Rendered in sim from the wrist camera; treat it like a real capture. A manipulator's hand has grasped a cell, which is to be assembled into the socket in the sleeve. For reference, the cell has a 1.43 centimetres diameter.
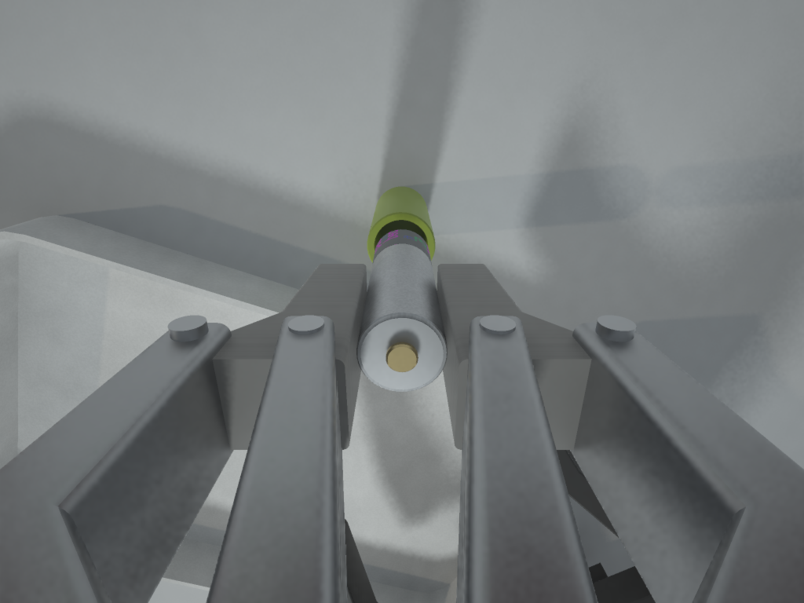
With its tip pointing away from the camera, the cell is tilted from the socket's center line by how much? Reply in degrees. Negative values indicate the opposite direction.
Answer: 0
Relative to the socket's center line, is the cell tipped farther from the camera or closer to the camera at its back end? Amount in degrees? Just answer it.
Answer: 0°
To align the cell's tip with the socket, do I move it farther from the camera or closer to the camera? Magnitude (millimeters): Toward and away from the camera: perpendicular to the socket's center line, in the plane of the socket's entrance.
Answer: farther, 0.1 mm
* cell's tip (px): [402, 256]
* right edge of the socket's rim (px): [428, 246]
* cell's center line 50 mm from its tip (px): [402, 355]
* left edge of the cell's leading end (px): [374, 255]
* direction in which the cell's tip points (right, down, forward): [0.00, -0.40, 0.92]
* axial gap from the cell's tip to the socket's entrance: 8.8 mm
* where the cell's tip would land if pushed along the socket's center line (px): [402, 246]
